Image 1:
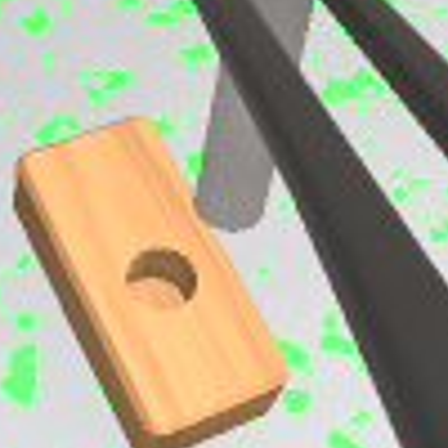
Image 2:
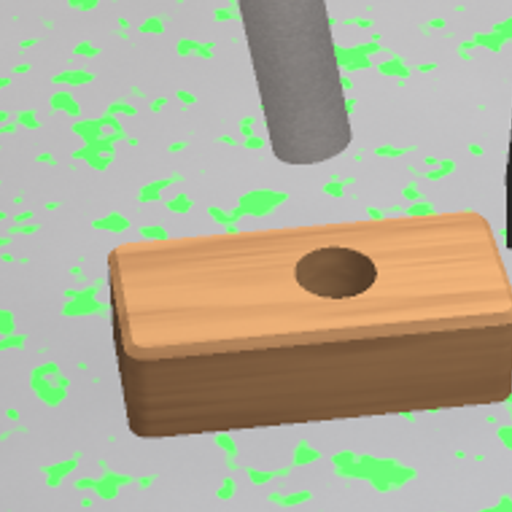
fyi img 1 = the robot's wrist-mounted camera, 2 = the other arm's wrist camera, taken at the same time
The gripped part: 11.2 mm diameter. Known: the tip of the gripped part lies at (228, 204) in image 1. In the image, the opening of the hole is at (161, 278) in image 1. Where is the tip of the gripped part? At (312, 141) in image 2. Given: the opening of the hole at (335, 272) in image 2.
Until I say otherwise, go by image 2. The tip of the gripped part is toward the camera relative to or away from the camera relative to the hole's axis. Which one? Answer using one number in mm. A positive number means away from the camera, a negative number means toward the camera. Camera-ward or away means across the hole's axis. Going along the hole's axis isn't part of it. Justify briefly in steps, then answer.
Image 2: bottom at (312, 141), hole at (335, 272)
Image 1: bottom at (228, 204), hole at (161, 278)
Let g be the gap along the axis, d the offset away from image 2's camera, and s the offset to the right in image 2
s ≈ -3.7 mm
In image 2 it looks 17.7 mm out along the axis: 0.79 g + 0.61 d = 17.7
In image 1 it looks 6.8 mm across the axis (right is positive): 0.86 d + 0.5 s = 6.8
Solving: g = 14.6 mm, d = 10.1 mm
So: 10.1

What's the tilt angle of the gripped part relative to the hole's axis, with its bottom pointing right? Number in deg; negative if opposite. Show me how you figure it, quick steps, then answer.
Bottom at (312, 141)
20 mm back along its center line: (283, 11)
If it were straight, that would be at (314, 12)
The difference has a component of 30.4 px left
At about 7.54 px/mm, that's 30.4 / 7.54 = 4.0 mm
Its rear end leans asin(4.0 / 20) = 12° that way, so its bottom points right
So: 12

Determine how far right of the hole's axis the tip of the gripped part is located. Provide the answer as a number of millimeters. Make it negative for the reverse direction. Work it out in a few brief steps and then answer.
Bottom at (312, 141), hole at (335, 272)
Gap along the axis ≈ 14.6 mm
Pushed straight in, it lands at (310, 228)
Its miss has a component of 25.8 px left
Scale that way ≈ 7.02 px/mm
Offset = 25.8 / 7.02 = 3.7 mm
So: -3.7

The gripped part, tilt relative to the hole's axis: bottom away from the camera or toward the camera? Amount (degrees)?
3° toward

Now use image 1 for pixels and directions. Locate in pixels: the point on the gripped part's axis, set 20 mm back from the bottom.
(248, 114)

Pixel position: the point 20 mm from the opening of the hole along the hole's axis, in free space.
(178, 220)

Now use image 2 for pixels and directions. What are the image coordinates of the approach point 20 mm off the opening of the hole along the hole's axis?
(338, 152)

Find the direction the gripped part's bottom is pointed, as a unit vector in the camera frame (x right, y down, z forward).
[0.19, 0.67, 0.72]

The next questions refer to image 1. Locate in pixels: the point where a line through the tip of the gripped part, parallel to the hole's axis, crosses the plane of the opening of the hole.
(213, 247)

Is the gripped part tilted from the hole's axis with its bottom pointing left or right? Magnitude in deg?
4° right

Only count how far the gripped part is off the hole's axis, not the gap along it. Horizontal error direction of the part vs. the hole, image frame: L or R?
R

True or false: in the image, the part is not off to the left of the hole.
True
